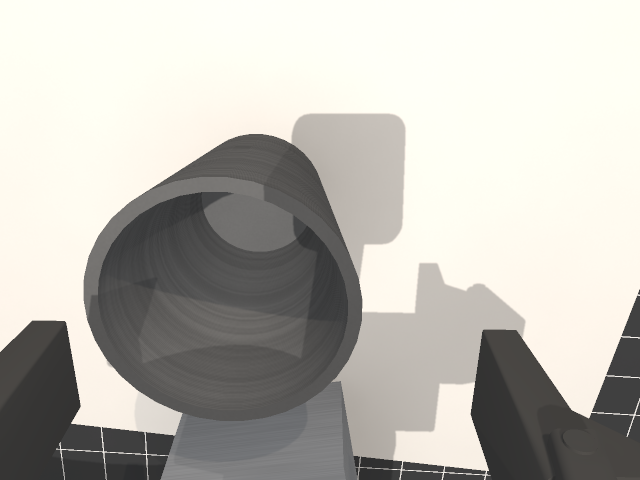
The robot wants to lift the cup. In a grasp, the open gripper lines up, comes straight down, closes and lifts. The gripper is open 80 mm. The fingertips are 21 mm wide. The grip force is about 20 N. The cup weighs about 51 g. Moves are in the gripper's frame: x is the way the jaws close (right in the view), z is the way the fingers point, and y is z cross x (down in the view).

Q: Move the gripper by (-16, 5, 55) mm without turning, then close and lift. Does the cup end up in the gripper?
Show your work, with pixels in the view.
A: Open fingertips: (93, 266) and (373, 271)
Their height above the table: 56 mm
Way in: clear.
The fingers overlap it by 27 mm from their tips.
Width at the pads: 66 mm
Once gripped, the pads press on it head-on.
Weight: about 51 g
Center of mass: (245, 239), 2 mm horizontally from the middle of where it's gripped
The pads can hold that.
Answer: Yes
